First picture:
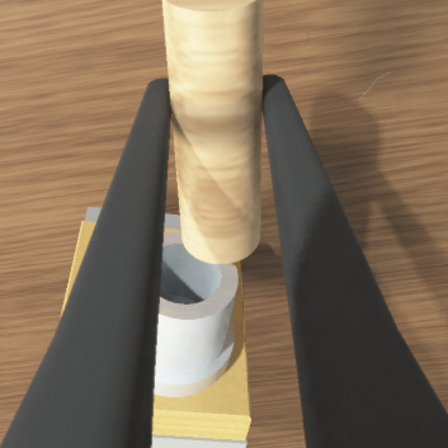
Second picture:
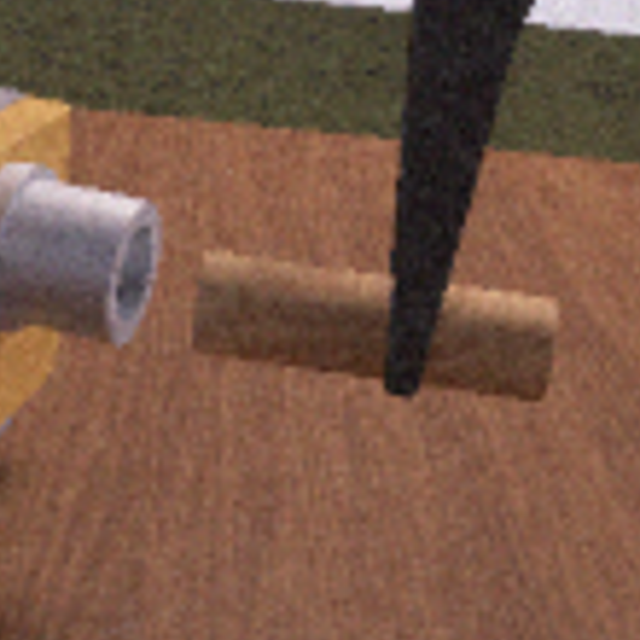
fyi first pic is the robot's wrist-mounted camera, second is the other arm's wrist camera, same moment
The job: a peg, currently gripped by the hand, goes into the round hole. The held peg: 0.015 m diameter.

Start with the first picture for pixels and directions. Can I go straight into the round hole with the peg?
No. Tilt the peg's back end 9° right, pivoting on its tip. Shift the peg 6.0 mm left. Then slide it straight in.
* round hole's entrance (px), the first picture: (183, 272)
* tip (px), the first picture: (221, 233)
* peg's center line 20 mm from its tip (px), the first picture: (218, 151)
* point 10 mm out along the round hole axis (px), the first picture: (188, 237)
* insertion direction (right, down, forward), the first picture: [-0.12, 0.83, 0.54]
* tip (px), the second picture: (200, 301)
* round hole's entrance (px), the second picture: (135, 274)
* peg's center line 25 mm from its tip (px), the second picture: (370, 326)
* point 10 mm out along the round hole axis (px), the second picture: (197, 287)
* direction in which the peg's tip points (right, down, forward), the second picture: [-0.99, -0.14, 0.07]
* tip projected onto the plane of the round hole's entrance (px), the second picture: (121, 284)
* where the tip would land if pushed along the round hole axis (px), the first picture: (212, 277)
